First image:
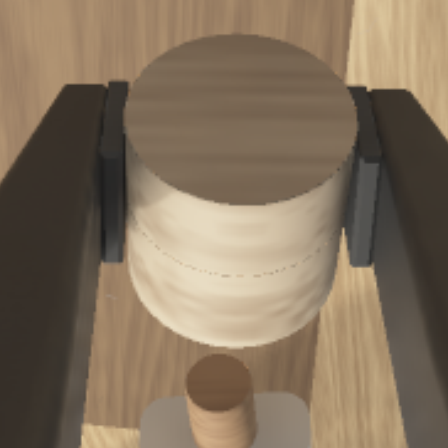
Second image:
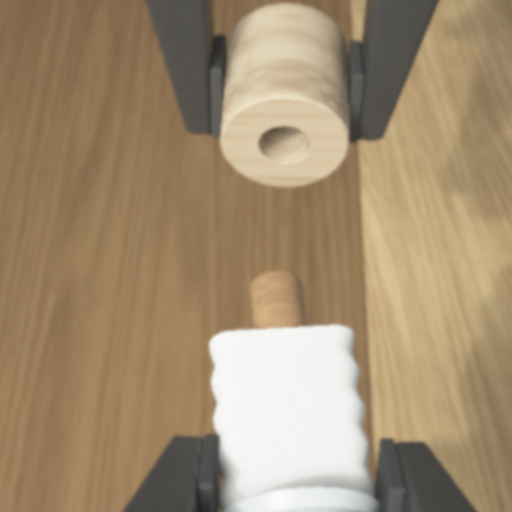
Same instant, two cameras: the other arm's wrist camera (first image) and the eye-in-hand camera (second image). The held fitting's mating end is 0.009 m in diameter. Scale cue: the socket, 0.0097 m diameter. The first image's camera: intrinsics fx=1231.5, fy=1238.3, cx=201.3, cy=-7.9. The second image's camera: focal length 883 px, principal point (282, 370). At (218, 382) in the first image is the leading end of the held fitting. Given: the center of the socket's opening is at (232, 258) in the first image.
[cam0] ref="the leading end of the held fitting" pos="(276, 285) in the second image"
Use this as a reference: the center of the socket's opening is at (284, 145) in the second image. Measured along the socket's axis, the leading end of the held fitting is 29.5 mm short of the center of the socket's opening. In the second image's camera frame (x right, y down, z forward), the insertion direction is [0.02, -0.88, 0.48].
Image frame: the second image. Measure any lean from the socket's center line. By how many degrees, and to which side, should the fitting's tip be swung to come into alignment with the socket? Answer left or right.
6 degrees, right
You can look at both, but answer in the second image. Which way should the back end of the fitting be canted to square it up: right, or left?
It should be canted left.
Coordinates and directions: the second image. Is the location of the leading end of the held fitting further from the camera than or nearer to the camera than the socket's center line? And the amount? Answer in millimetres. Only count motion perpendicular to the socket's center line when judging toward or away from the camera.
Further, 2.3 mm
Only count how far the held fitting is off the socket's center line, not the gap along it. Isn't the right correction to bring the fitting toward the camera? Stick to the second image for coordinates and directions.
Yes
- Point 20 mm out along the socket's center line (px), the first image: (226, 357)
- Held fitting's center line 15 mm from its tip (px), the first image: (226, 440)
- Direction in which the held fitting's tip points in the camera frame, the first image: [-0.08, -0.75, -0.66]
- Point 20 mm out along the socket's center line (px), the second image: (282, 232)
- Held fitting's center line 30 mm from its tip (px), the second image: (292, 446)
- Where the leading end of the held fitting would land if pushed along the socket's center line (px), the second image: (280, 154)
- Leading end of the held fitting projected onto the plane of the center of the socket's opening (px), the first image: (225, 241)
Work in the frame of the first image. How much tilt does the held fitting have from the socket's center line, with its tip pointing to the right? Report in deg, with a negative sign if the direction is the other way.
-6
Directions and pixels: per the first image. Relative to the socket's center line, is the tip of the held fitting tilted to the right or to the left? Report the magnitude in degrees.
Left, 6°
